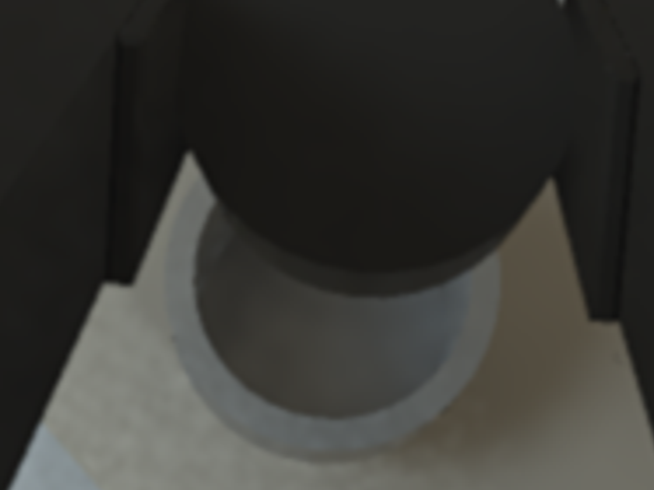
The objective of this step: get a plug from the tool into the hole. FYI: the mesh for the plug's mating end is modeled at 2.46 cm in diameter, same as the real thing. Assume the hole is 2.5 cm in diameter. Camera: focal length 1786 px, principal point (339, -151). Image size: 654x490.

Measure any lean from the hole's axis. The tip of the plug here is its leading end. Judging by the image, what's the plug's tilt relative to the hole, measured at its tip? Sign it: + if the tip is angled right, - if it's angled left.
2°

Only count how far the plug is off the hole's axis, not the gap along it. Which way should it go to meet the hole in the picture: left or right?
Left

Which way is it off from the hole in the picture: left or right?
Right

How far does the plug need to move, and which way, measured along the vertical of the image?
3.0 mm toward the bottom

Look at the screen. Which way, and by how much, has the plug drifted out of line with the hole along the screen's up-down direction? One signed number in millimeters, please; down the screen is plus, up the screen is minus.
-3.0 mm

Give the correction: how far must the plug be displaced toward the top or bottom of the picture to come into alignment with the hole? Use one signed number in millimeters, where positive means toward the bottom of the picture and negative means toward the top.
+3.0 mm
